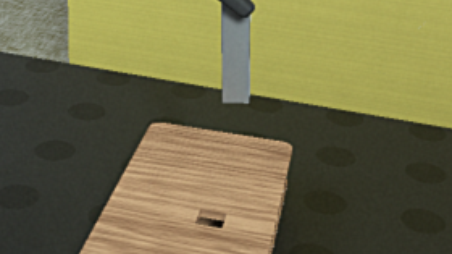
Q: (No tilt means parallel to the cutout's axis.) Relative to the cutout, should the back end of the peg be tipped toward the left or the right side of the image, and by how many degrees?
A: Toward the right side, 5 degrees
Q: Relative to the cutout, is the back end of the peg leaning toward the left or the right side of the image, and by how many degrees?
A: Toward the left side, 5 degrees
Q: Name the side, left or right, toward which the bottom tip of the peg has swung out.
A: right
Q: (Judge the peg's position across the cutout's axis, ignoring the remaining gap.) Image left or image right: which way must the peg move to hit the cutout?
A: Image left
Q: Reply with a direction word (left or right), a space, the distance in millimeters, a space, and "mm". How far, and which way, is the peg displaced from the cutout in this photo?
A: right 5 mm
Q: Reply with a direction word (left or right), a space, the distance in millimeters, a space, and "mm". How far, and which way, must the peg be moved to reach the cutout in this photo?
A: left 5 mm
